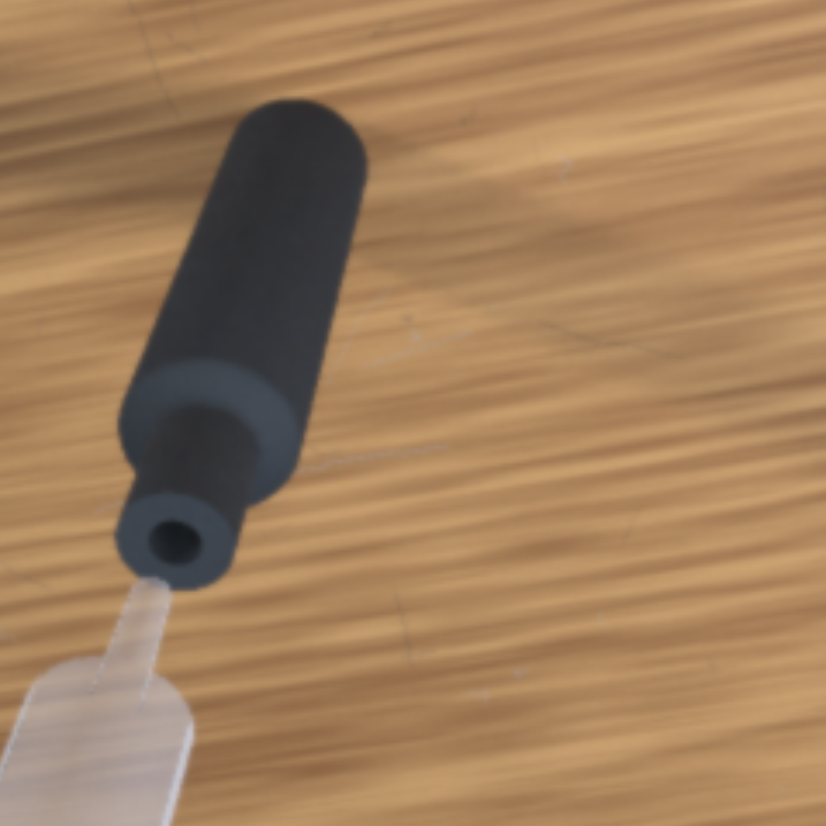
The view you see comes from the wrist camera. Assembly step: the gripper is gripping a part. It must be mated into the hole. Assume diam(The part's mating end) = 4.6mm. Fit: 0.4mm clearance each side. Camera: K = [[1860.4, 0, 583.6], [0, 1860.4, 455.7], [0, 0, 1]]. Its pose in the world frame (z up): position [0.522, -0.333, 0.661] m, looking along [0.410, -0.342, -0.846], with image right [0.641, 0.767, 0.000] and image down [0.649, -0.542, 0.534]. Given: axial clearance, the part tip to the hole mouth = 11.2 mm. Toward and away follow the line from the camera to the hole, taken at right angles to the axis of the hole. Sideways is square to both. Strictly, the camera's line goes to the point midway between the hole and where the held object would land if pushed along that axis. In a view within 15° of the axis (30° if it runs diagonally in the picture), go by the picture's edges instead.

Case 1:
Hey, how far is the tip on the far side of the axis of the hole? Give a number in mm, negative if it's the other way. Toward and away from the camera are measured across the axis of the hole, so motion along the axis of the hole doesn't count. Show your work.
Tip at x=151, y=592, hole at x=175, y=543
Gap along the axis ≈ 11.2 mm
Pushed straight in, it lands at x=174, y=524
Its miss has a component of 17.5 px nearer to the camera
Scale that way ≈ 8.18 px/mm
Offset = 17.5 / 8.18 = 2.1 mm
=> -2.1
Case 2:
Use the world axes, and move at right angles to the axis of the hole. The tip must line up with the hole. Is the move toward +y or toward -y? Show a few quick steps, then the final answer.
Move to the right ≈ 0.6 mm, along [0.87, 0.48, 0.00]
Move further from the camera ≈ 2.1 mm, along [0.48, -0.87, 0.00]
y: 0.6 × 0.48 + 2.1 × -0.87 = -1.5 mm
=> -y
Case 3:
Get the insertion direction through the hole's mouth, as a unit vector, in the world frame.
[0.00, 0.00, -1.00]
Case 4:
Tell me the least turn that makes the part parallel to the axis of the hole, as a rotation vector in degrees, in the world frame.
[0, 0, 0]
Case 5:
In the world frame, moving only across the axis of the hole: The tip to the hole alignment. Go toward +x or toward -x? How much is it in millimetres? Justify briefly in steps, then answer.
Move to the right ≈ 0.6 mm, along [0.87, 0.48, 0.00]
Move further from the camera ≈ 2.1 mm, along [0.48, -0.87, 0.00]
x: 0.6 × 0.87 + 2.1 × 0.48 = 1.5 mm
=> 1.5 mm +x
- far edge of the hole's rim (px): x=168, y=563
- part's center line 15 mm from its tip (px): x=117, y=695
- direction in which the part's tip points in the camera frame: [0.00, -0.53, 0.85]
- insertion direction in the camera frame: [0.00, -0.53, 0.85]
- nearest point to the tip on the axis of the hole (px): x=152, y=611
